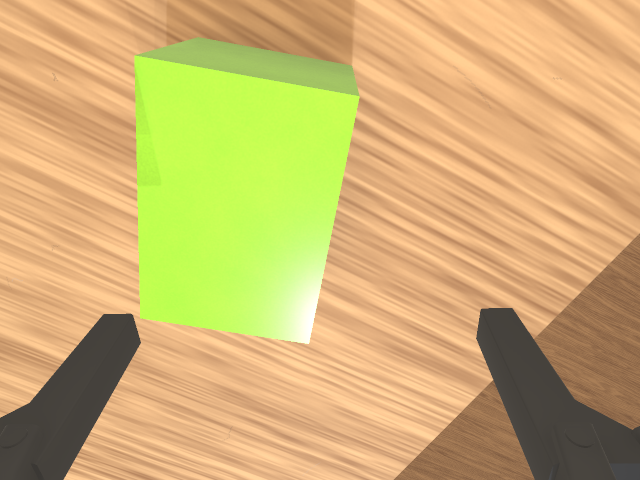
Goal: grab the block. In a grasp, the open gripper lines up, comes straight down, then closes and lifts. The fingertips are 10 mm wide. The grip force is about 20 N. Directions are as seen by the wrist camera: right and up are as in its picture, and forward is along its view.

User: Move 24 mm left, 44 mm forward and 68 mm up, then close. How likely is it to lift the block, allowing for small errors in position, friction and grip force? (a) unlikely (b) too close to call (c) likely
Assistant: c

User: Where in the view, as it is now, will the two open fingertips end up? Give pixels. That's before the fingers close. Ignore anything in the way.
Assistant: (121, 118) and (368, 110)
